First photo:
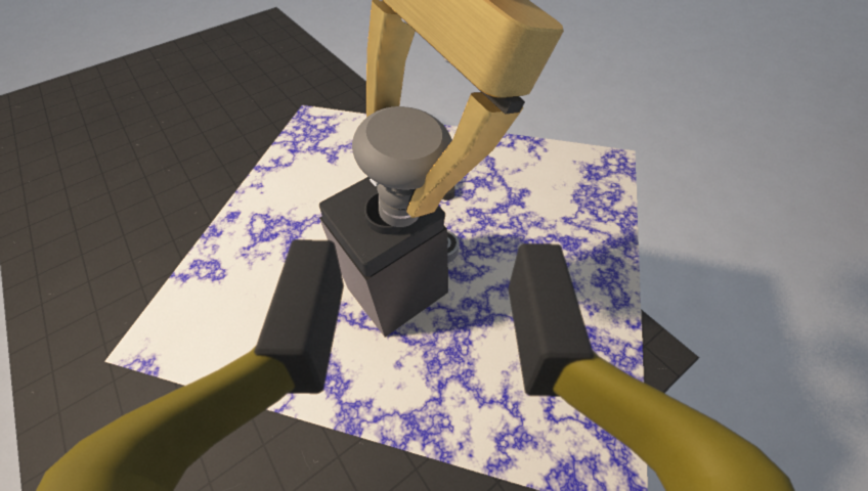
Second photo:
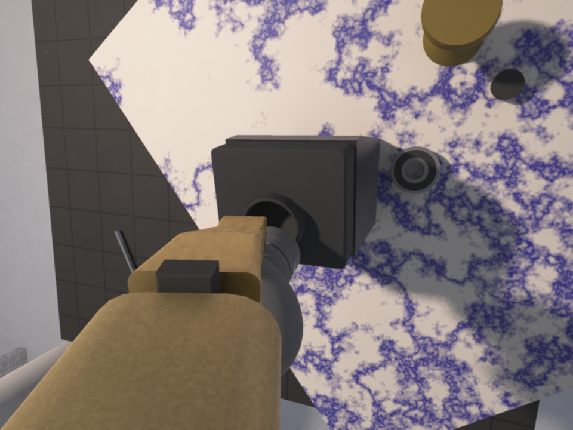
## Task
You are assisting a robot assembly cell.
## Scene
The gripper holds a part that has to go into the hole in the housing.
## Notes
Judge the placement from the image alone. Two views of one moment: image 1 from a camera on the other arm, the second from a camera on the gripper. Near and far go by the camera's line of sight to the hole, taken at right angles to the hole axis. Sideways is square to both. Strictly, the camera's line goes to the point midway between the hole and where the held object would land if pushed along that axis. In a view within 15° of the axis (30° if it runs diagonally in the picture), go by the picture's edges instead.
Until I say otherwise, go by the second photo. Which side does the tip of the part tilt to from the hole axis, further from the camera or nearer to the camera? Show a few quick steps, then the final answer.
Tip at (273, 252)
10 mm back along its center line: (267, 260)
If it were straight, that would be at (266, 260)
The difference has a component of 1.3 px nearer to the camera
At about 1.69 px/mm, that's 1.3 / 1.69 = 0.8 mm
Its back end leans asin(0.8 / 10) = 5° that way, so its tip points further from the camera
Answer: further
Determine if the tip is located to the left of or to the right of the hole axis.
right
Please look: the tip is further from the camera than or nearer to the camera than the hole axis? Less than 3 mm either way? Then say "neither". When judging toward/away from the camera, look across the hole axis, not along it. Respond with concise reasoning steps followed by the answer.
The second photo: tip at (273, 252), hole at (269, 228)
The first photo: tip at (399, 211), hole at (386, 208)
Let g be the gap along the axis, d the offset away from the second photo's camera, and s the offset to the right in the second photo
s ≈ 9.6 mm
In the second photo it looks 7.2 mm out along the axis: 0.53 g + 0.85 d - 0.04 s = 7.2
In the first photo it looks -2.3 mm out along the axis: 0.56 g - 0.82 d - 0.13 s = -2.3
Solving: g = 5.8 mm, d = 5.3 mm
Answer: further
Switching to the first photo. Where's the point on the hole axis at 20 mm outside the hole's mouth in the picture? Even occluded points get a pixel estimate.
(386, 191)
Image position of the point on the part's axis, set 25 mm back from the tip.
(401, 187)
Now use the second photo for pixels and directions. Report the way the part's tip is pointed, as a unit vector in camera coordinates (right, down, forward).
[0.26, -0.31, 0.91]
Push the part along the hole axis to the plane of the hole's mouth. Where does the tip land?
(277, 247)
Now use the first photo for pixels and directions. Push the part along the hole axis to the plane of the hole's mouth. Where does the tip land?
(399, 215)
